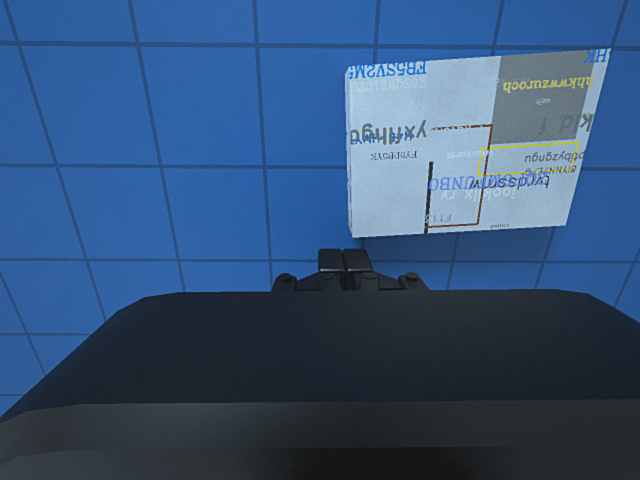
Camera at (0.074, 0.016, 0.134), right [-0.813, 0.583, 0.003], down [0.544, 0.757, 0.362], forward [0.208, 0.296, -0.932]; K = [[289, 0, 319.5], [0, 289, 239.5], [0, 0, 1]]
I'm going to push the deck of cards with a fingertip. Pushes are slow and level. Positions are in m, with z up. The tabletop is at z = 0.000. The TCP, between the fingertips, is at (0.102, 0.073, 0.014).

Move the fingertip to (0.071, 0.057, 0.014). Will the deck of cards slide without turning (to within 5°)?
No.

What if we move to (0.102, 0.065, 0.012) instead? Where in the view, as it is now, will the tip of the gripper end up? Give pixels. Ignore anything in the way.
(331, 257)
